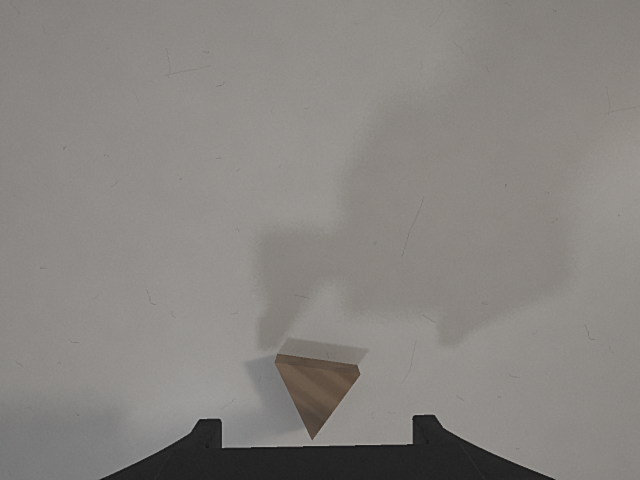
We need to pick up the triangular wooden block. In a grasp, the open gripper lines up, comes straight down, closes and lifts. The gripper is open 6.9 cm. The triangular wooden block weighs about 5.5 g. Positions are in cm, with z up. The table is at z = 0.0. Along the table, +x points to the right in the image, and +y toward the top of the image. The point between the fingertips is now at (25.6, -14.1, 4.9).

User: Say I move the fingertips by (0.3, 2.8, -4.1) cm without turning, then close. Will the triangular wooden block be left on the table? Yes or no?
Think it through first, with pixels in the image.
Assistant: Open fingertips: (247, 333) and (399, 331)
Their height above the table: 0.8 cm
Way in: clear.
Between the pads: nothing. They close 0.7 cm to the side of it.
Answer: Yes

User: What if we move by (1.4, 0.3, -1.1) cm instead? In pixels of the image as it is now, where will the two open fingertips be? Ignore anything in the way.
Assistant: (265, 414) and (442, 411)

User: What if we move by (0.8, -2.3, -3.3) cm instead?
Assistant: (255, 453) and (413, 450)

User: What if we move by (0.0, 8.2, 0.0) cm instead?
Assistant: (221, 210) and (412, 207)

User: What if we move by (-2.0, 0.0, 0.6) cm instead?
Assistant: (162, 442) and (360, 438)
